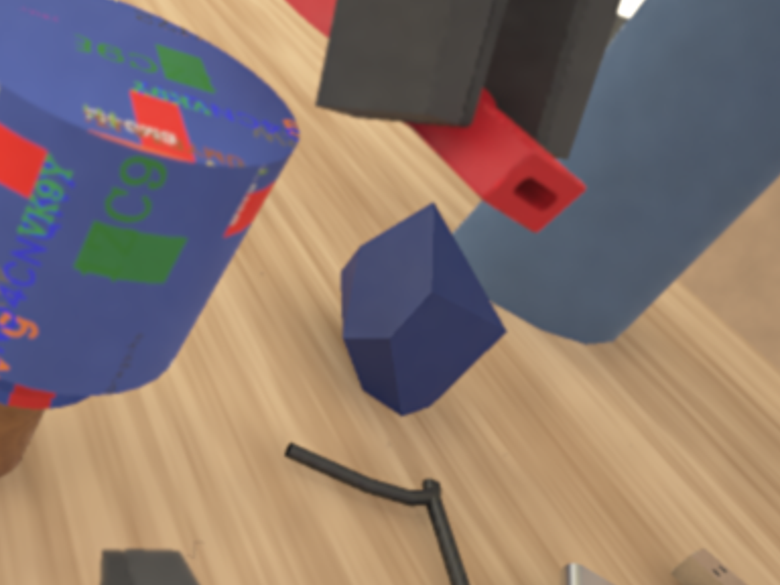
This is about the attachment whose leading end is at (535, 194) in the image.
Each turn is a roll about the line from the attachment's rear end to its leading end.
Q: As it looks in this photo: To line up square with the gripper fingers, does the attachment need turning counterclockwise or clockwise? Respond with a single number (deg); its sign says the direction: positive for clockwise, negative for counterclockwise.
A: -9
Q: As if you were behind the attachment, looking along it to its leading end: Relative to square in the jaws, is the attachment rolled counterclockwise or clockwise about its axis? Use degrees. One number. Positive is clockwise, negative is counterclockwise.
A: -9
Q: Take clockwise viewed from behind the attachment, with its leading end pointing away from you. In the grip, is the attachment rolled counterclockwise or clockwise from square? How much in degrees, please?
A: 9° counterclockwise
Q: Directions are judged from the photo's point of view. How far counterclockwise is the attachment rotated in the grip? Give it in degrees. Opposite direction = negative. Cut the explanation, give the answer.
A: -9
